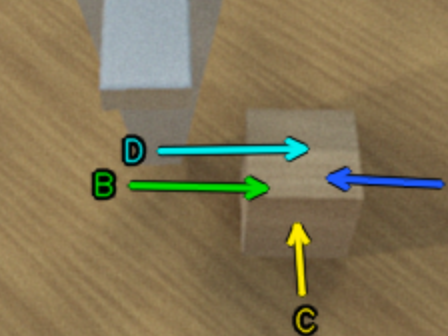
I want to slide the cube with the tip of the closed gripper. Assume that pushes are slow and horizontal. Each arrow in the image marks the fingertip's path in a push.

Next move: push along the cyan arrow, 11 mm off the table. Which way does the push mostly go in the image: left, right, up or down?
right

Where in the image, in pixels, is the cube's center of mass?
(297, 184)

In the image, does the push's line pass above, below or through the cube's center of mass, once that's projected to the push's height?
Above it

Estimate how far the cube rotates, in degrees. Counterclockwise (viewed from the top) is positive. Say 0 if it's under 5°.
-43
